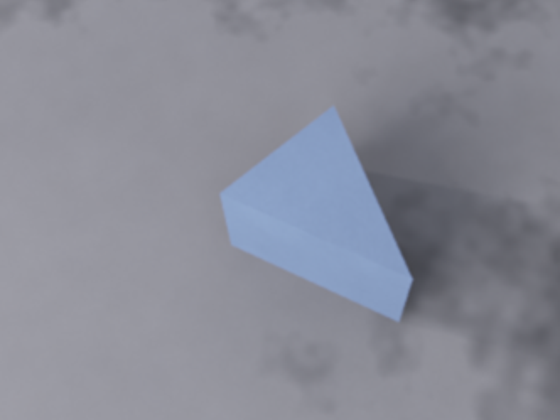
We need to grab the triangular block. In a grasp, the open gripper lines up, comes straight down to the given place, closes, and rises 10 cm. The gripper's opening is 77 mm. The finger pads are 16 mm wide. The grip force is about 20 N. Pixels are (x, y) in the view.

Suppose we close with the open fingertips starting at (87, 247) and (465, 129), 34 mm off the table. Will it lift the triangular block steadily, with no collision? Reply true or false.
false
